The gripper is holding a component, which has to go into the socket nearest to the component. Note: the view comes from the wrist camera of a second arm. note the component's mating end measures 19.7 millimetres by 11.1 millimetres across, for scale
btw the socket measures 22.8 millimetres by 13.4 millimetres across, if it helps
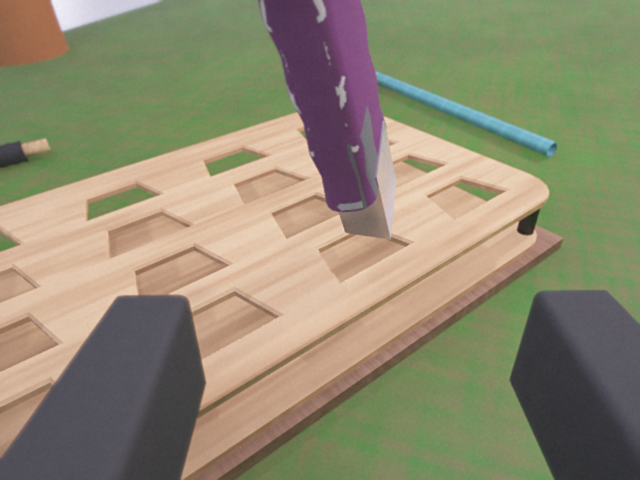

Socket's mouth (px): (358, 247)
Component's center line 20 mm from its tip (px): (354, 145)
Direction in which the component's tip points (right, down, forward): [0.26, 0.67, 0.69]
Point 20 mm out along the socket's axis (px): (359, 176)
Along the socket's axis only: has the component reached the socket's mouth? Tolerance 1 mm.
No
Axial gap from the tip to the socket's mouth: 9 mm
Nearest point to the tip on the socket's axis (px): (358, 219)
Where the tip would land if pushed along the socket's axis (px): (370, 240)
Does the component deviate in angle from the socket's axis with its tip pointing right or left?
Right
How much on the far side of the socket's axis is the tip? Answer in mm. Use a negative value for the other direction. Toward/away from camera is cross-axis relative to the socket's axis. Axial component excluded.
3
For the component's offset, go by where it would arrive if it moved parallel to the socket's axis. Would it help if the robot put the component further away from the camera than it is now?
No
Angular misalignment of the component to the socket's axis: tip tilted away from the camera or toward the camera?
Away
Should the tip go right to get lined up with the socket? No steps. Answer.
No
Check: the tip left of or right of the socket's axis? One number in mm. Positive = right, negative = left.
3
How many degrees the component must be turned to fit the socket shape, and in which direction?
41.4° clockwise
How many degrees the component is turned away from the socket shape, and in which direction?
41.4° counterclockwise
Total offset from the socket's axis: 4 mm
